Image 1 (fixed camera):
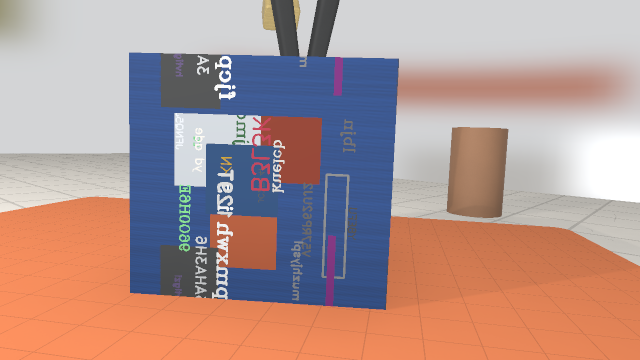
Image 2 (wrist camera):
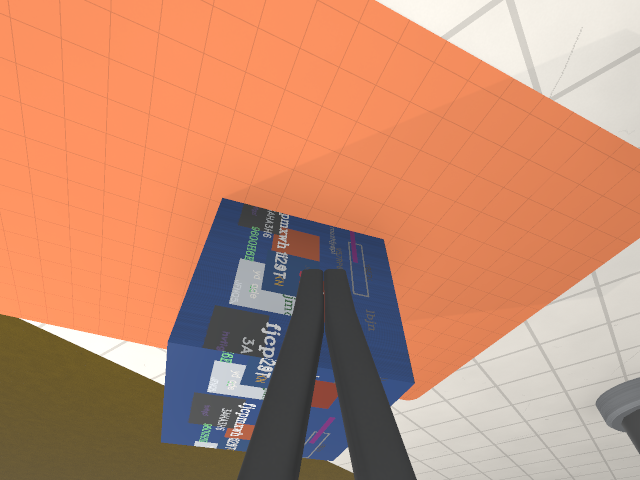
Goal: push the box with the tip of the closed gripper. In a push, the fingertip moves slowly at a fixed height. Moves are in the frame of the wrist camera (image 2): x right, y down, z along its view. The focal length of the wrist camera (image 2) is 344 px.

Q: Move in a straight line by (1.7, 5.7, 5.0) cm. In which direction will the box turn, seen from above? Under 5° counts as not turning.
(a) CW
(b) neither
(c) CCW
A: a

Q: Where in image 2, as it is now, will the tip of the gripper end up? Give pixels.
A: (357, 386)

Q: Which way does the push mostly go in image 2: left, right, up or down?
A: down

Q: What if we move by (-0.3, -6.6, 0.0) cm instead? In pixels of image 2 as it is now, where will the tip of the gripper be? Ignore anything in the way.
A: (315, 95)

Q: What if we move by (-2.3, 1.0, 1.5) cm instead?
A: (265, 303)
